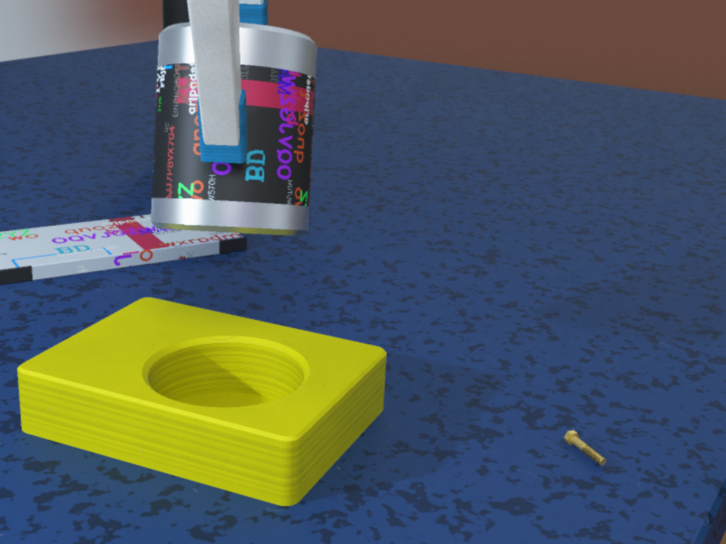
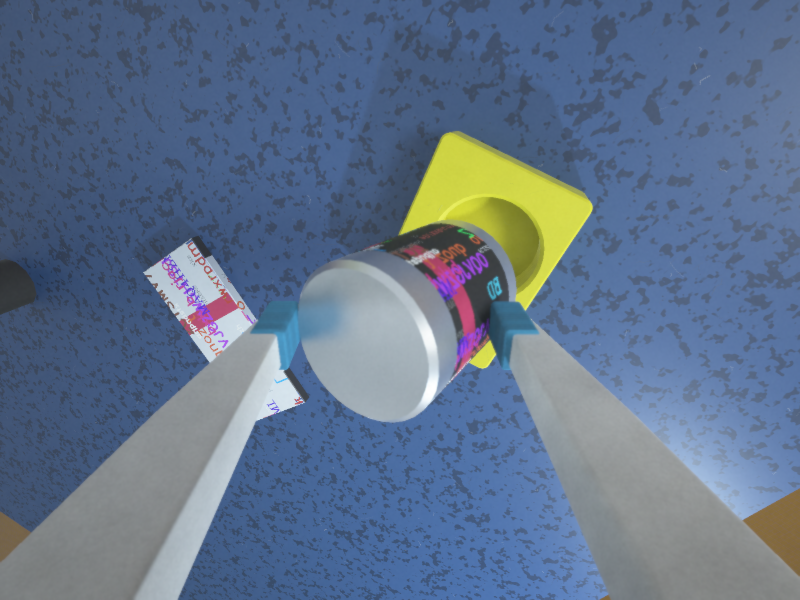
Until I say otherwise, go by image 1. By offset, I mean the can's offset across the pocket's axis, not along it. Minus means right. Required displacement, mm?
1.0 mm
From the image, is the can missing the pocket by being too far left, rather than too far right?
No
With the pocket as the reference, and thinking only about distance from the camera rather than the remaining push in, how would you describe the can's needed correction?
Closer to the camera
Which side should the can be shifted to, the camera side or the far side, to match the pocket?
The camera side, 7.9 mm.
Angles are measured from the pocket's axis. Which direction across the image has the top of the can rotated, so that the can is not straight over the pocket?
Right
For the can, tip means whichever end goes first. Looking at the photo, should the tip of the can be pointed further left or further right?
It should be pointed further right.
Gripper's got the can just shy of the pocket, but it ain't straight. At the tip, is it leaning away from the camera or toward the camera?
Toward
